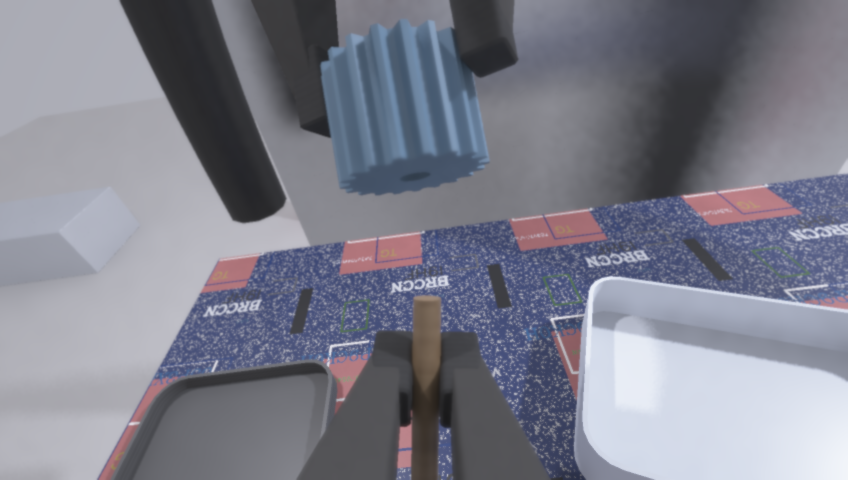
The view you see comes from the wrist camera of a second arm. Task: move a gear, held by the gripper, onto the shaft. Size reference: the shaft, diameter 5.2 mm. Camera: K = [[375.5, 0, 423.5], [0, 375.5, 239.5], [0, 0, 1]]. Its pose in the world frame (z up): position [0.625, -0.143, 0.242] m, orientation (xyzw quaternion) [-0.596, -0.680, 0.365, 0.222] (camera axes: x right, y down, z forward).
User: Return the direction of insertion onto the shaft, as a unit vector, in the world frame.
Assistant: [0.62, 0.00, -0.78]

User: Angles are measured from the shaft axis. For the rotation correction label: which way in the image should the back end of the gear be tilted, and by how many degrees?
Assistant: Right, 11°

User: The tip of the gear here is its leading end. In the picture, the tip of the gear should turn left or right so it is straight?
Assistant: left

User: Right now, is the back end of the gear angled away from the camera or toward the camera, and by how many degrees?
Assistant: Away from the camera, 6 degrees

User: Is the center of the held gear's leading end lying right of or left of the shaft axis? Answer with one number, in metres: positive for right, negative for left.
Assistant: -0.0026

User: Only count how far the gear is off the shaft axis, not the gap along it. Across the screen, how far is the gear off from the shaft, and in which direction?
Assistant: 2.6 mm to the left

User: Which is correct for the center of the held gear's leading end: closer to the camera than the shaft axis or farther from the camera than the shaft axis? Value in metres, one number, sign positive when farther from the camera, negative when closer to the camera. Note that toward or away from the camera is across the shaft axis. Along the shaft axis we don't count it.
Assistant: 0.0015

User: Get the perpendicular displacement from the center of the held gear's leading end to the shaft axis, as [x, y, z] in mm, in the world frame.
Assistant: [0.6, 2.9, 0.5]

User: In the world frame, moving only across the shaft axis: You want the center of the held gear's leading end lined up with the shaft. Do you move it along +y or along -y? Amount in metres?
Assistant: 0.0029 m +y
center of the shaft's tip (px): (427, 298)
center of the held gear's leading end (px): (414, 176)
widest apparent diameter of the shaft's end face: 28 px
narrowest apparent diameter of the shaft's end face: 5 px
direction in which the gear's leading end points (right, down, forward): [0.17, 0.98, -0.06]
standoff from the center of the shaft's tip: 0.0228 m
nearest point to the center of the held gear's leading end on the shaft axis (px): (429, 176)
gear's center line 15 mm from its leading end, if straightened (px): (416, 96)
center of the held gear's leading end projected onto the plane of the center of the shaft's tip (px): (413, 296)
